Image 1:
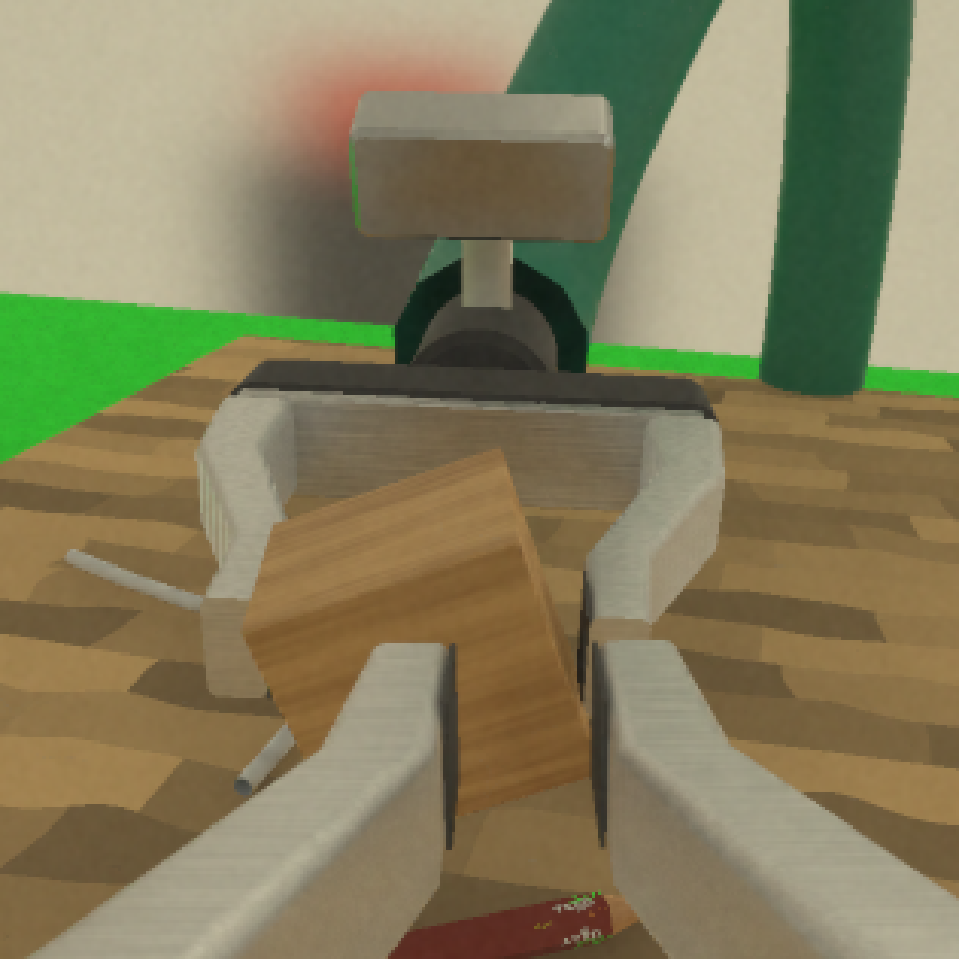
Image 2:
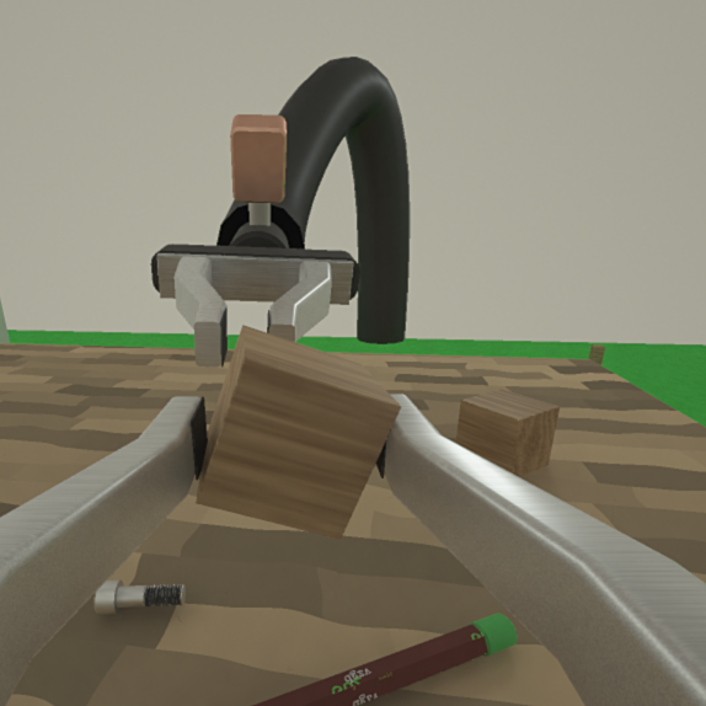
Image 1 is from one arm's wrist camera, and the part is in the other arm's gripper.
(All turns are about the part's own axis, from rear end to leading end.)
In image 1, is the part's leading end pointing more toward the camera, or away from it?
Toward
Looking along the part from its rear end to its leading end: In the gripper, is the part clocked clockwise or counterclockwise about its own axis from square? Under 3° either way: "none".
Clockwise
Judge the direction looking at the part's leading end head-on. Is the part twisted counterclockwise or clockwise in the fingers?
Counterclockwise
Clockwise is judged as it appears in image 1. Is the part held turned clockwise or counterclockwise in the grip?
Counterclockwise
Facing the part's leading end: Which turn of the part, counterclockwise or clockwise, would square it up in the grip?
Clockwise
